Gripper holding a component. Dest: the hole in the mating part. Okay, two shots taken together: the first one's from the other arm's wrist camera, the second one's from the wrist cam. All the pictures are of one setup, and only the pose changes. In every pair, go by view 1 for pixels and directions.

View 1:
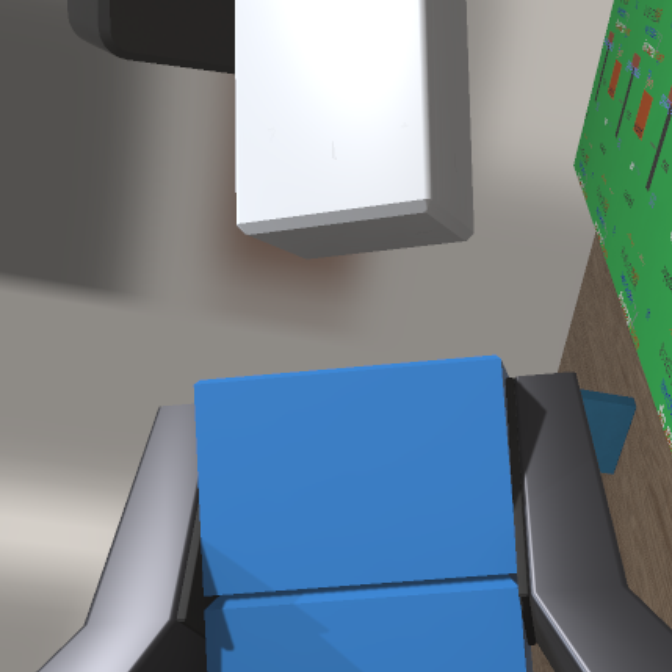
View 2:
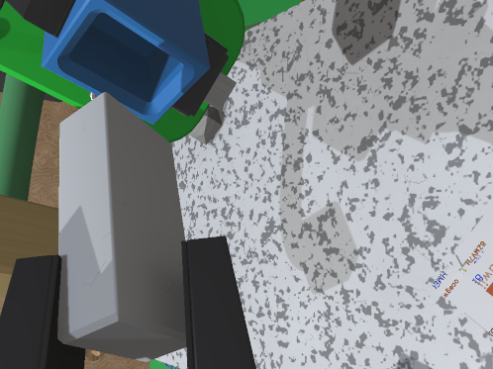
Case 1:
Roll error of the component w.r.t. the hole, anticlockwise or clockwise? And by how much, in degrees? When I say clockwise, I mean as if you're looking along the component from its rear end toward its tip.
13.8 degrees clockwise
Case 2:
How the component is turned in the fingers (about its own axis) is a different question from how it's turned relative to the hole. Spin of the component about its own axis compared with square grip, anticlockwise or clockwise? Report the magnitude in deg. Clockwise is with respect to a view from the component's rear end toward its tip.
29.4 degrees anticlockwise
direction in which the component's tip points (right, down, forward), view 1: [0.04, 1.00, -0.08]

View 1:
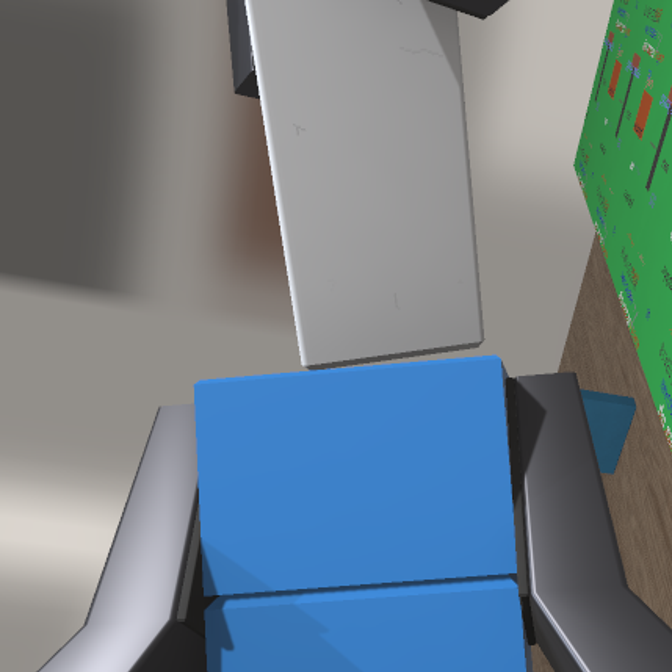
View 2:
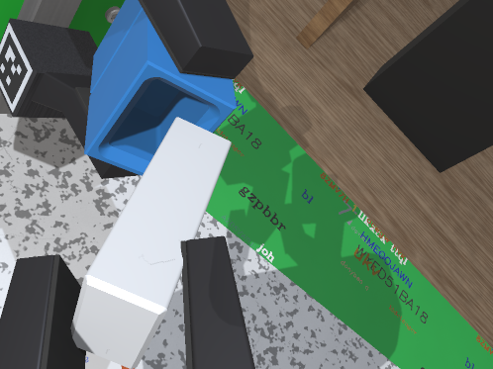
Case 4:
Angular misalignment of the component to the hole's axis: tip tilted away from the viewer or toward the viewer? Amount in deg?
21.3 degrees away
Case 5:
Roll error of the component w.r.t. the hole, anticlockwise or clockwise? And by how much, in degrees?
16.2 degrees anticlockwise
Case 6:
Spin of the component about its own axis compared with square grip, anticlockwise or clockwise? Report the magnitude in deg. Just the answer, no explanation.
26.2 degrees clockwise
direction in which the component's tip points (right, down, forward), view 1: [0.07, 0.95, 0.29]

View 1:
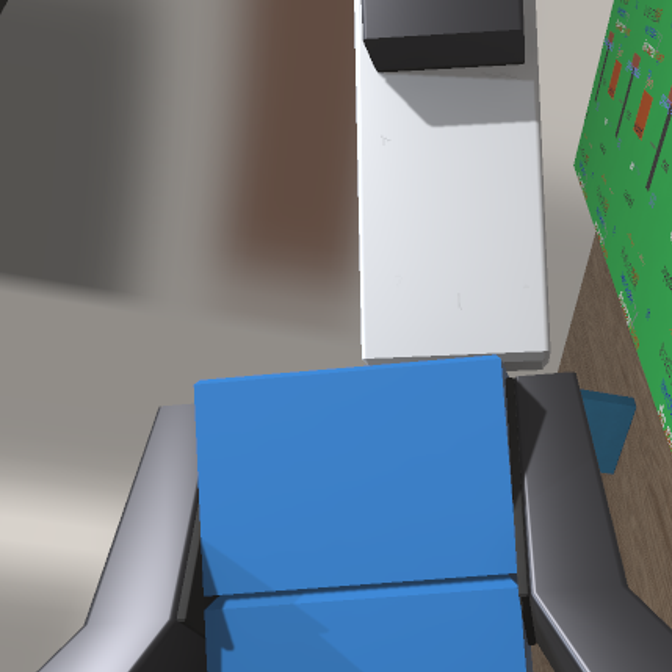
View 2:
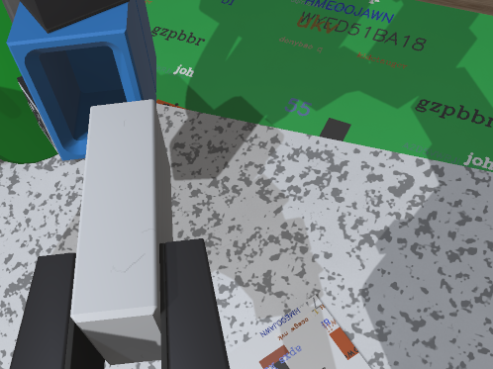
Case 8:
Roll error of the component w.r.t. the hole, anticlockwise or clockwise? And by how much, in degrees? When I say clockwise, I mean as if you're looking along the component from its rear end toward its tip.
0.0 degrees
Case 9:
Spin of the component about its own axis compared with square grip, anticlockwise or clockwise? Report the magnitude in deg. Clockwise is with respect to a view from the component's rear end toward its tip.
0.0 degrees
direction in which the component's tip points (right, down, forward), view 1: [0.04, 1.00, -0.08]

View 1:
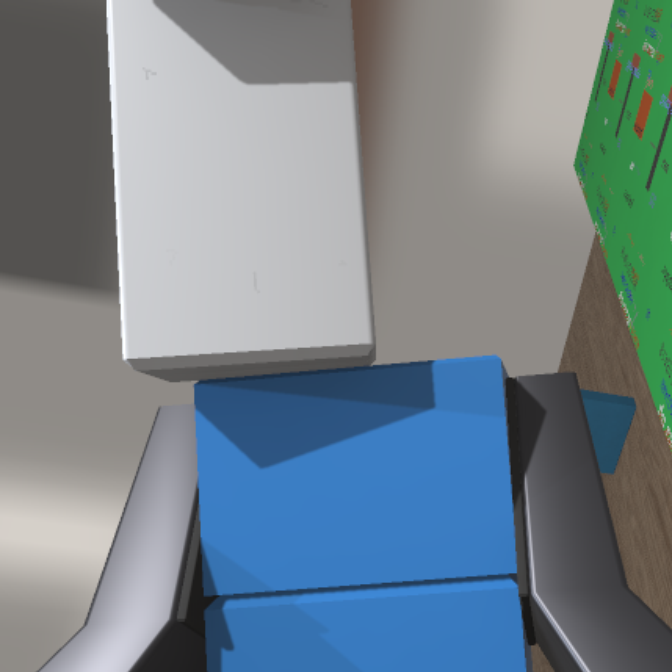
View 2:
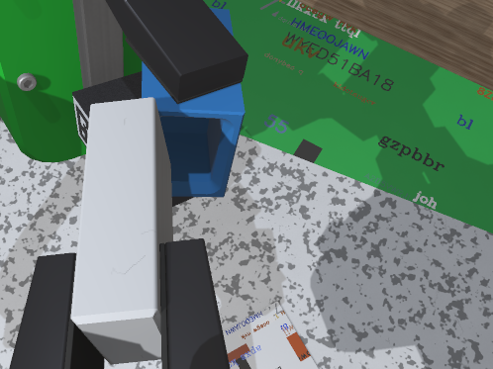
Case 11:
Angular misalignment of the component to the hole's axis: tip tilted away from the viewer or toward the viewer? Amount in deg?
0.0 degrees
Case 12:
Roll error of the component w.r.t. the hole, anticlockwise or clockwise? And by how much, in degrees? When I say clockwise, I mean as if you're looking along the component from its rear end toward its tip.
12.1 degrees anticlockwise
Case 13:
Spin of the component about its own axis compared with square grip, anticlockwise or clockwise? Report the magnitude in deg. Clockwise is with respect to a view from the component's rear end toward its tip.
0.0 degrees
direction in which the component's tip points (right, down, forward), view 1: [0.09, 0.99, -0.08]
